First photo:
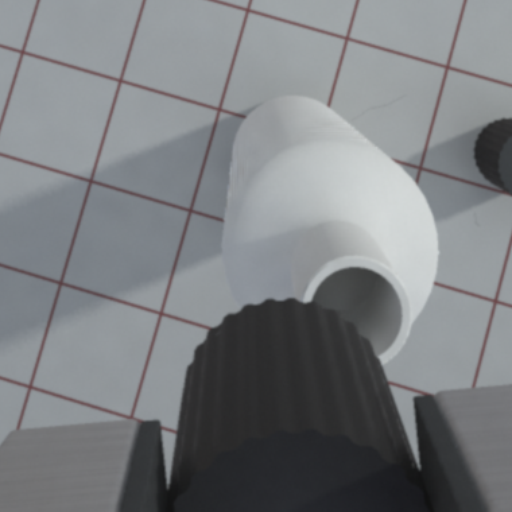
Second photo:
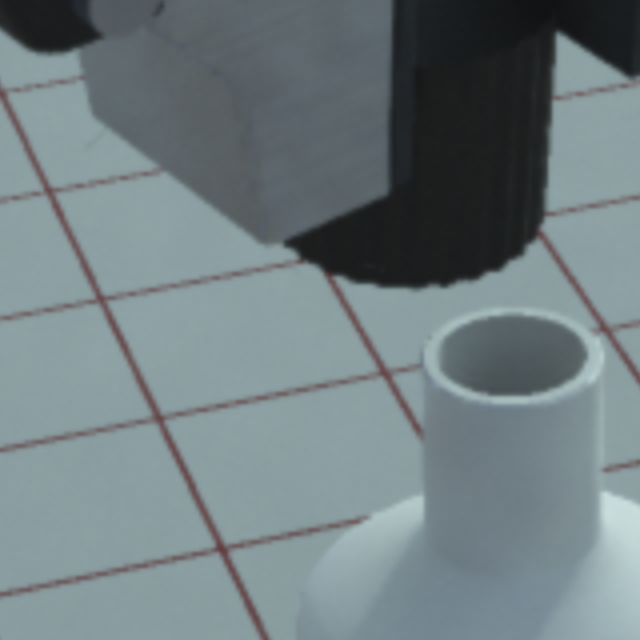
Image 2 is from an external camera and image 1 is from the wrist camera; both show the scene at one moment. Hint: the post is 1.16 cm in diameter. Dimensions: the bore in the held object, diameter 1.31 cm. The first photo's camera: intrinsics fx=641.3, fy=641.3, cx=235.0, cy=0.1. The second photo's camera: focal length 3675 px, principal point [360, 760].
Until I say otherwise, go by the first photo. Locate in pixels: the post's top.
[355, 314]
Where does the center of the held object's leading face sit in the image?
[284, 398]
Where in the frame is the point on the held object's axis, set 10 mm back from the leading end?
[294, 498]
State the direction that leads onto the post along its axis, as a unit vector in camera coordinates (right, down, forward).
[0.02, 0.06, 1.00]
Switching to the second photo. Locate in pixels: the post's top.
[511, 354]
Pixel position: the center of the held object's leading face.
[405, 206]
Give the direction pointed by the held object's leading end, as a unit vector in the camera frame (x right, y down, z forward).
[-0.02, 0.73, 0.69]
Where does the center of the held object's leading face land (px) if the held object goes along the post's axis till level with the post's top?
[411, 403]
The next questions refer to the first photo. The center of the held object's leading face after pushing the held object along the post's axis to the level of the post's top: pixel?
[276, 322]
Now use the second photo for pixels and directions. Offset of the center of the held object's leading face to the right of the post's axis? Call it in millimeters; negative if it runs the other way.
-6
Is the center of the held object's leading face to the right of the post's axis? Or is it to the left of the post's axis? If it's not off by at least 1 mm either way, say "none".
Left
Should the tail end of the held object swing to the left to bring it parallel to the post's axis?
Yes
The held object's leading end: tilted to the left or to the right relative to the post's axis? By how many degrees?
Left, 3°
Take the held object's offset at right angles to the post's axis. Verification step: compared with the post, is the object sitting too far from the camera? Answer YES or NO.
NO
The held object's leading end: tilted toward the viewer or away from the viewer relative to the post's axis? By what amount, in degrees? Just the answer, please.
Away, 4°
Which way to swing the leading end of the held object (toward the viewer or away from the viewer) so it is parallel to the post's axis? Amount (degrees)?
Toward, 4°
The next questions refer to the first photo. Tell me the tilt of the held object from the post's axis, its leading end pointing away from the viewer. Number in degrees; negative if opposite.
-5
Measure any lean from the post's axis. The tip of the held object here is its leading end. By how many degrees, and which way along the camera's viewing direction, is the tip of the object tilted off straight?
5° toward the camera
